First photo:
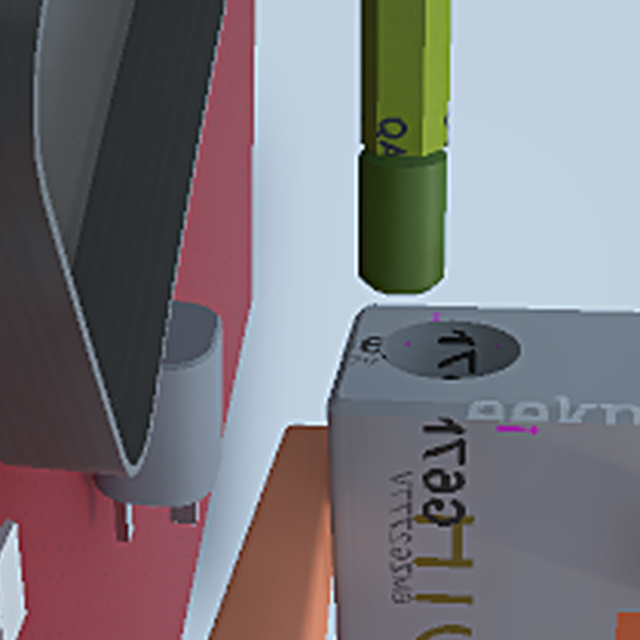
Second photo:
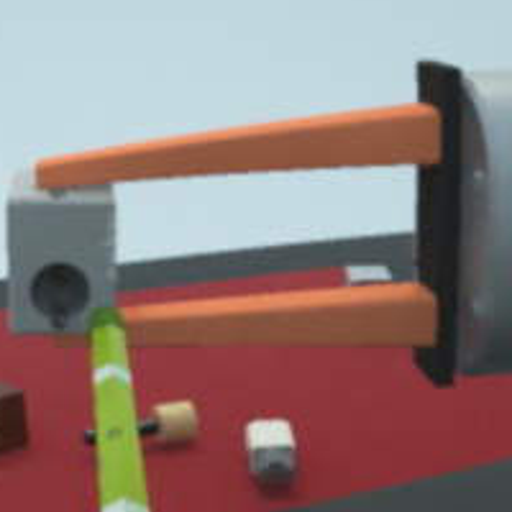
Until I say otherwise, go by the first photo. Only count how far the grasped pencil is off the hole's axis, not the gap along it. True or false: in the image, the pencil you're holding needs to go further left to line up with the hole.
False
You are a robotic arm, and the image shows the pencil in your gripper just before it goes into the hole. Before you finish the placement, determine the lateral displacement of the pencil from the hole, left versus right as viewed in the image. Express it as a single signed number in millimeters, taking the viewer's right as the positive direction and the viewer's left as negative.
-5.0 mm
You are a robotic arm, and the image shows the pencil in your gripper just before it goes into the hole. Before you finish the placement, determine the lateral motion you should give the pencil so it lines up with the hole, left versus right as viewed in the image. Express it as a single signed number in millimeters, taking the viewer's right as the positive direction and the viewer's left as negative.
+5.0 mm
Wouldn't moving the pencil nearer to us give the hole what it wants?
No
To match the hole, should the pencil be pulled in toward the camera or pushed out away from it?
Pushed out
